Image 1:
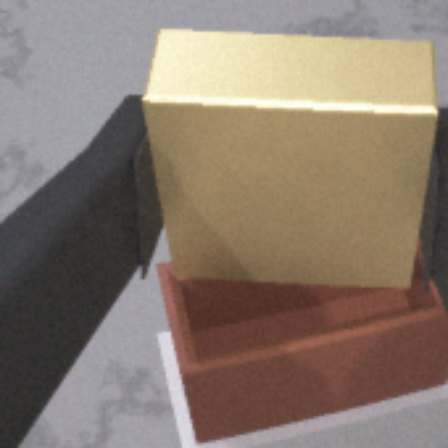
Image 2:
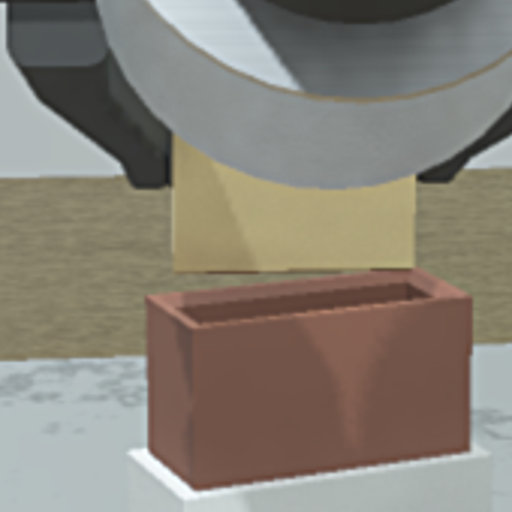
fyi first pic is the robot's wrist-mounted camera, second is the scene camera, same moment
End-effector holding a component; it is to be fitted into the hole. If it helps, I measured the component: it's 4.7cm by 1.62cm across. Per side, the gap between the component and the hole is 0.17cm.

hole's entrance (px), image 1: (307, 288)
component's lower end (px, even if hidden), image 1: (293, 251)
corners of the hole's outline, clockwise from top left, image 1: (177, 275), (408, 225), (439, 298), (196, 354)
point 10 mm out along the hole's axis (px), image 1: (307, 260)
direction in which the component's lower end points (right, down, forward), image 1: [-0.03, 0.70, 0.71]
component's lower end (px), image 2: (292, 262)
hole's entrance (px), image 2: (309, 296)
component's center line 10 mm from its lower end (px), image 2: (292, 214)
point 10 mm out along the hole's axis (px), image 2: (309, 247)
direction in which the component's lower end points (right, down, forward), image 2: [-0.05, 0.97, 0.24]
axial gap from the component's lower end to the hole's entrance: 5.7 mm
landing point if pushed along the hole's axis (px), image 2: (292, 290)
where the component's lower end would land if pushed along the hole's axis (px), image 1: (294, 267)
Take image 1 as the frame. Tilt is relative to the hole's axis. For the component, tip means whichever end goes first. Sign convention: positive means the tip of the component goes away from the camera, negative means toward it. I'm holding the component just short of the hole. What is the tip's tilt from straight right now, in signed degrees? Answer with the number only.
2.3
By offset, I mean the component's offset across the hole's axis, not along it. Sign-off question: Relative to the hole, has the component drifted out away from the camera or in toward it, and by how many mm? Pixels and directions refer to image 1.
Out away from the camera, 5.3 mm
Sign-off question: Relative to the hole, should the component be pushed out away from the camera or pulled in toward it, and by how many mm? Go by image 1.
In toward the camera, 5.3 mm
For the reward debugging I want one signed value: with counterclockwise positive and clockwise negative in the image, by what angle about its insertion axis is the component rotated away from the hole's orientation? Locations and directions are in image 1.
-18.0°
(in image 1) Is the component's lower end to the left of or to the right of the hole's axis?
left
